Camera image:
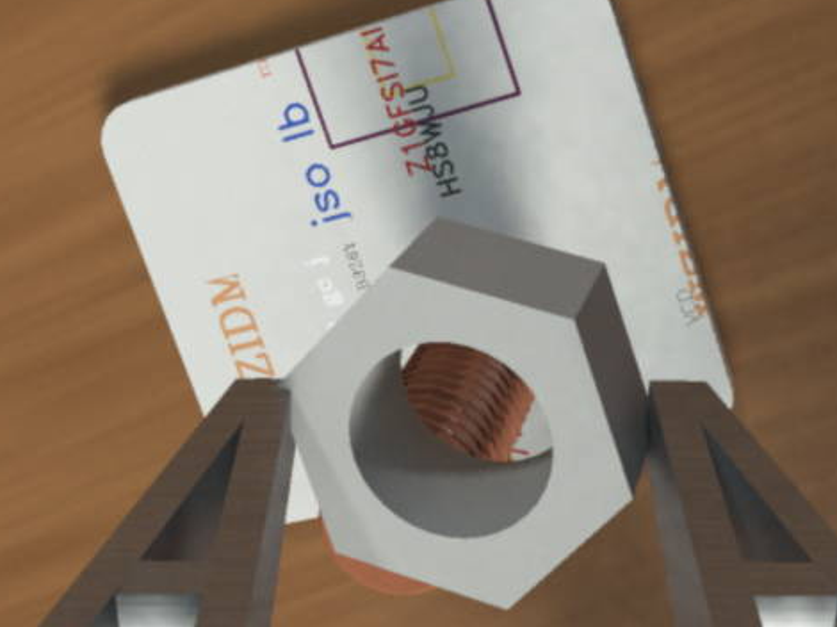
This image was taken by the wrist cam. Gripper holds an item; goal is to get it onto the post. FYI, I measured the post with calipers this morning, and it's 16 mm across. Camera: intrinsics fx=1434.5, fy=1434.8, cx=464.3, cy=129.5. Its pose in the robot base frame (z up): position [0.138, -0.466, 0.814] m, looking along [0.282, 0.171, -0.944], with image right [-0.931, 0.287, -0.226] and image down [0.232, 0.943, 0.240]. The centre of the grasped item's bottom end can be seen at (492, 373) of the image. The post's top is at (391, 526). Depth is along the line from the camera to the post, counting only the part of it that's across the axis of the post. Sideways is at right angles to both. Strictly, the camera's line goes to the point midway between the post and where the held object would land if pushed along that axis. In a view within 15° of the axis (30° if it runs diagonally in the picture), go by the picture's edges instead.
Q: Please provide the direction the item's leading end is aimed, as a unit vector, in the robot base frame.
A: [-0.04, 0.01, -1.00]
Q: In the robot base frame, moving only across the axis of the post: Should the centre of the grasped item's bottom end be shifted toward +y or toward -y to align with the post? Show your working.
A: Move to the right ≈ -1.5 mm, along [-0.73, 0.68, 0.00]
Move further from the camera ≈ 24.3 mm, along [0.68, 0.73, 0.00]
y: -1.5 × 0.68 + 24.3 × 0.73 = 16.7 mm
=> +y
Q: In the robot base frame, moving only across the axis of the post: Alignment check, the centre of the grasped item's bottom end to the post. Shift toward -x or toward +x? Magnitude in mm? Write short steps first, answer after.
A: Move to the right ≈ -1.5 mm, along [-0.73, 0.68, 0.00]
Move further from the camera ≈ 24.3 mm, along [0.68, 0.73, 0.00]
x: -1.5 × -0.73 + 24.3 × 0.68 = 17.6 mm
=> +x, 17.6 mm
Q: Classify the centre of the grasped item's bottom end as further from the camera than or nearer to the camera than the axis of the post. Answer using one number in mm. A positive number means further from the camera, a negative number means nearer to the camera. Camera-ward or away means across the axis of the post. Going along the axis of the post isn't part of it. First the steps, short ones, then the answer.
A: Leading end at (492, 373), post at (391, 526)
Gap along the axis ≈ 8.7 mm
Pushed straight on, it lands at (511, 335)
Its miss has a component of 225.2 px nearer to the camera
Scale that way ≈ 9.28 px/mm
Offset = 225.2 / 9.28 = 24.3 mm
=> -24.3
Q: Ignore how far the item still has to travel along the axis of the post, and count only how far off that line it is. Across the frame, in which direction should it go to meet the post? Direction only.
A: left
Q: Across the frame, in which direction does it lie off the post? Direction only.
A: right
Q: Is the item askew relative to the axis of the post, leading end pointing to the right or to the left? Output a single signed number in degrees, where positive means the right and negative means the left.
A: +2
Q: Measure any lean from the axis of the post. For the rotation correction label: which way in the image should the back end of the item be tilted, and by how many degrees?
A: Right, 2°
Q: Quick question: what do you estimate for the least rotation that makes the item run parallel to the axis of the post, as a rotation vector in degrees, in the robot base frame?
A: [-1, -2, 0]
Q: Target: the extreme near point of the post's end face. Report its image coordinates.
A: (421, 469)
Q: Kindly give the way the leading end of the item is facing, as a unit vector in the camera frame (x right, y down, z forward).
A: [0.26, -0.24, 0.94]
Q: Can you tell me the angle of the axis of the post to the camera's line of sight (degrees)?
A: 34°
